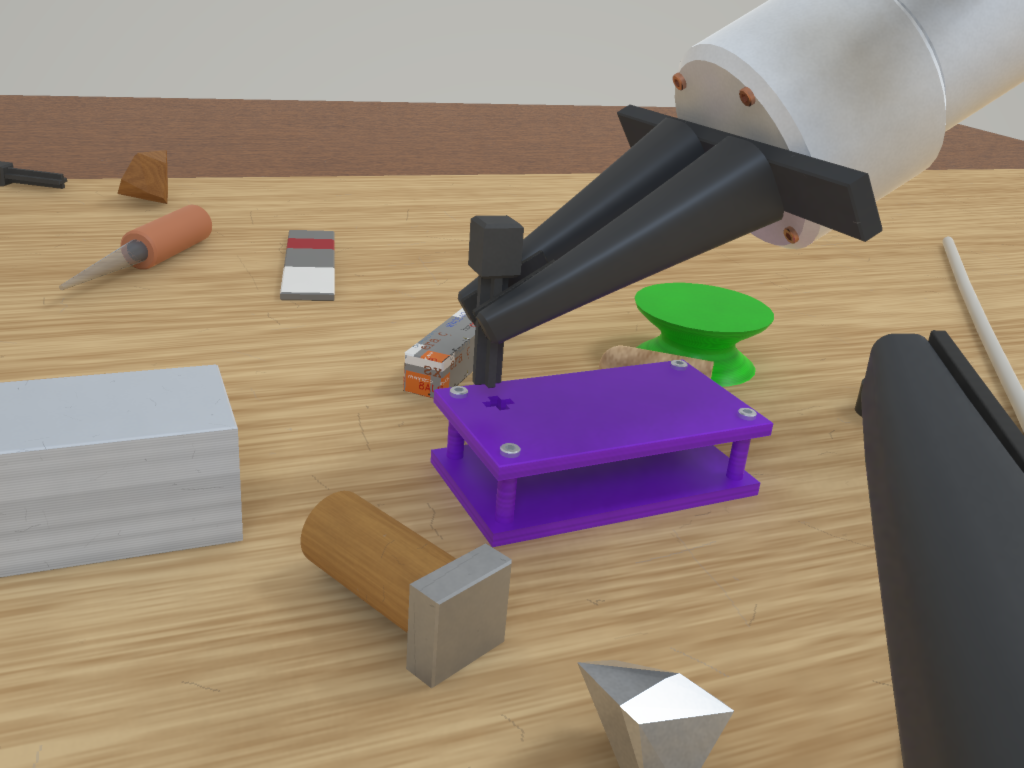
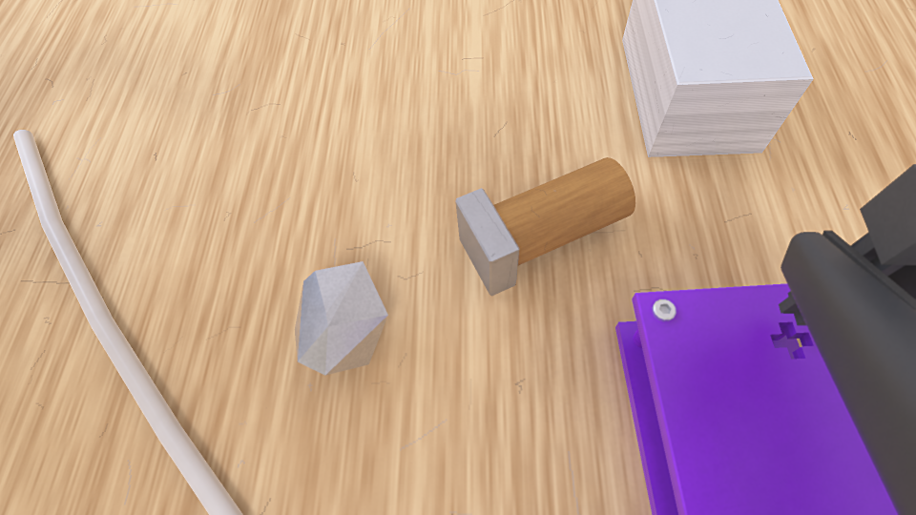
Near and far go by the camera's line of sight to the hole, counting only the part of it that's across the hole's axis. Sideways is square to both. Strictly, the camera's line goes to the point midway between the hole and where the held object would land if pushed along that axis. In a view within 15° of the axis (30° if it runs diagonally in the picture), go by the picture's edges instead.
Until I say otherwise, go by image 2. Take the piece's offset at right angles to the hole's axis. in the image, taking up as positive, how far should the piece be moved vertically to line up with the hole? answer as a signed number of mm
-5 mm
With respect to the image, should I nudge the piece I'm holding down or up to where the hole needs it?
down
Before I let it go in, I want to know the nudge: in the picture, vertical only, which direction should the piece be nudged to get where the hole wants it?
Down
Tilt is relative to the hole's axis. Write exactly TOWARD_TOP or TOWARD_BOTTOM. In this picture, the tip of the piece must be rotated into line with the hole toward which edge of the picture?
TOWARD_BOTTOM
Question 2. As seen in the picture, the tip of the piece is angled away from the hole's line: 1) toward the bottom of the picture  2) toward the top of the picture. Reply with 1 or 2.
2
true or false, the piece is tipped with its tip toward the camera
true
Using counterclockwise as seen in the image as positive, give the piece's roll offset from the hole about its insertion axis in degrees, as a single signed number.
-3.8
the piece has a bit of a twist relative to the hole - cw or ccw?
cw
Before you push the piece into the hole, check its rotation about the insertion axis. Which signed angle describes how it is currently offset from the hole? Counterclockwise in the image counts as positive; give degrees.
-3.8°
